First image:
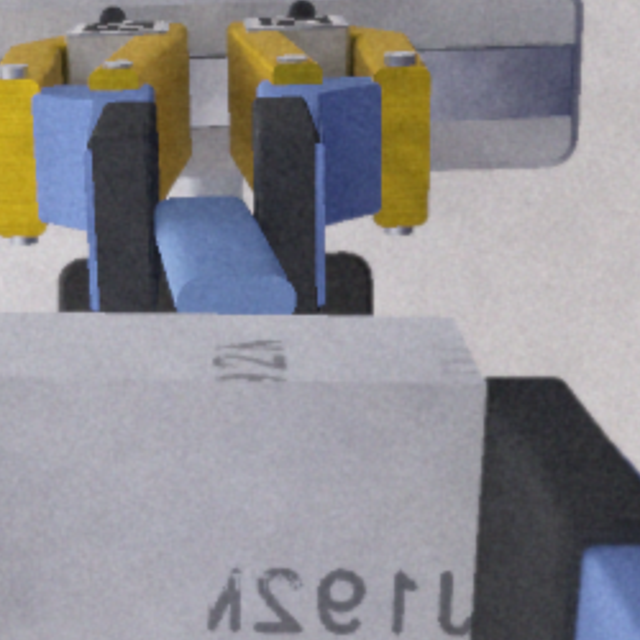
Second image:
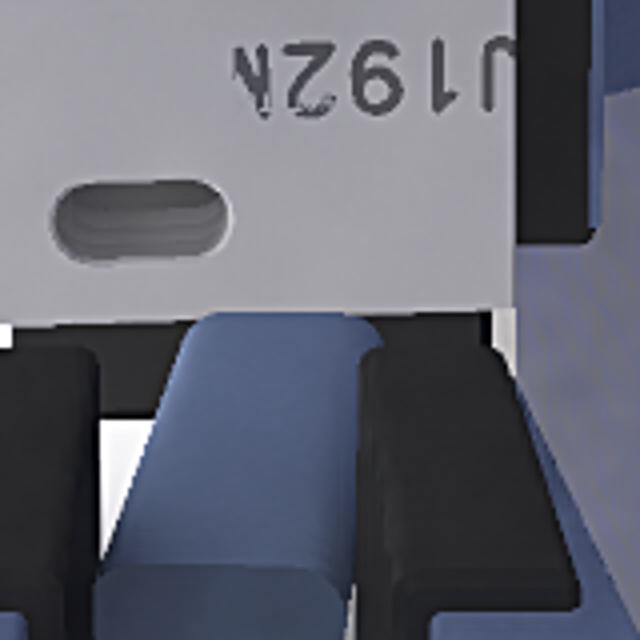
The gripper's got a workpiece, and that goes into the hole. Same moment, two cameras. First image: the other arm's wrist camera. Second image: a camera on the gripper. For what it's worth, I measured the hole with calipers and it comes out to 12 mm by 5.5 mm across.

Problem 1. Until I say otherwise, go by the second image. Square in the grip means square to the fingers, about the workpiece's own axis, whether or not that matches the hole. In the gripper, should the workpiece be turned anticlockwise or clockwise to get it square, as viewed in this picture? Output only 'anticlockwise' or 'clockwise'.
clockwise
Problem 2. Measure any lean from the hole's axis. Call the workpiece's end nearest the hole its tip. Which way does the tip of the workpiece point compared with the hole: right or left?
Right
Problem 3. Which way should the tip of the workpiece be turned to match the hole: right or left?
Left
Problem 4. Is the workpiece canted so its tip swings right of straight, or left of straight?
Right
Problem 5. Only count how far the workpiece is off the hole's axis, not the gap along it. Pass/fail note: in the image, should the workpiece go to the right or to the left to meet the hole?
To the left
